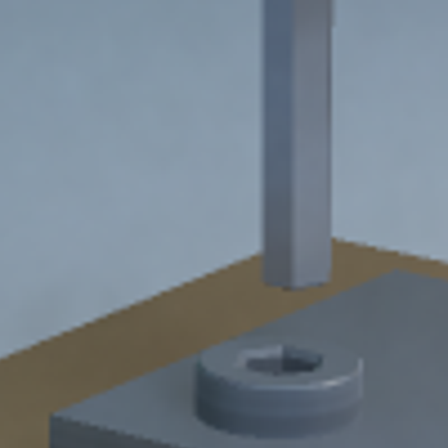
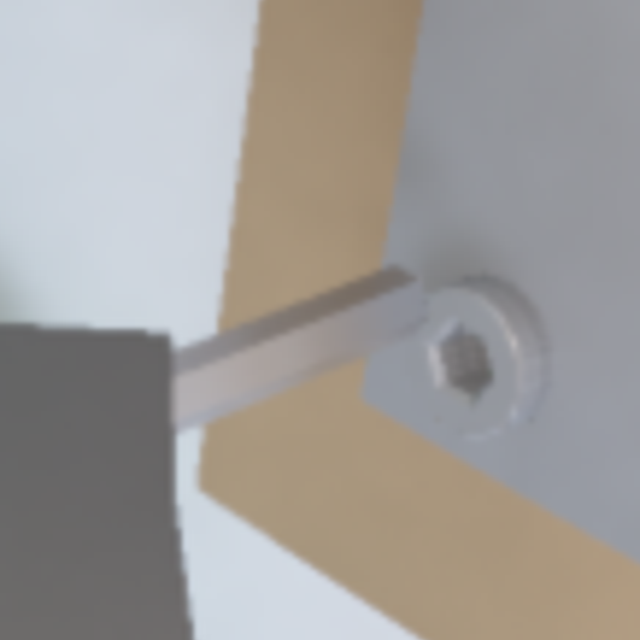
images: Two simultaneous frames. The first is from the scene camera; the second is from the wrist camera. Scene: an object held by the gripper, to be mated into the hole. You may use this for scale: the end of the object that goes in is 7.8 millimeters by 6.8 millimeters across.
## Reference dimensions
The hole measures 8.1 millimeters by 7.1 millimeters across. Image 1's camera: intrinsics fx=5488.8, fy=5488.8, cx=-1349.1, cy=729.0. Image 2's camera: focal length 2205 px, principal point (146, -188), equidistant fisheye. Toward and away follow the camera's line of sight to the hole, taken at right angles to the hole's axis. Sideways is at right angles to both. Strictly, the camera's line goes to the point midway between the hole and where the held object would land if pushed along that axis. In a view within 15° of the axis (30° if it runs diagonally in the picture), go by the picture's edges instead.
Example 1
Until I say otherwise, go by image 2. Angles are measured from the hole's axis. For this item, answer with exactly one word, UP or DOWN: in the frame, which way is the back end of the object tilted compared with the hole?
DOWN

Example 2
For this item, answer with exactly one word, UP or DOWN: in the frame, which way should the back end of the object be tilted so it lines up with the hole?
UP

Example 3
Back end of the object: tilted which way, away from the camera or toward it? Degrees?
Away from the camera, 2.2°

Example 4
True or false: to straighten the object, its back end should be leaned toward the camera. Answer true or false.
true

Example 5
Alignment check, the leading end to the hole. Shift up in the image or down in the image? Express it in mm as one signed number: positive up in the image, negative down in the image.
-8

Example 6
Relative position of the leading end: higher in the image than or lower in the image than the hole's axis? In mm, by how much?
8 mm higher
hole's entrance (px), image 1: (279, 360)
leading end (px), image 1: (296, 279)
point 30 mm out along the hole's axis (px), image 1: (290, 83)
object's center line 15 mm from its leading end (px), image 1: (296, 144)
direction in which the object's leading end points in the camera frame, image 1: [0.12, 0.91, 0.41]
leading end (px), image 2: (407, 299)
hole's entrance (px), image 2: (460, 363)
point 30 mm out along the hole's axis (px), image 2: (256, 441)
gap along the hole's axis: 6 mm
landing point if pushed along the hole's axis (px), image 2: (446, 285)
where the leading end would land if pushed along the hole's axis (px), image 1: (293, 334)
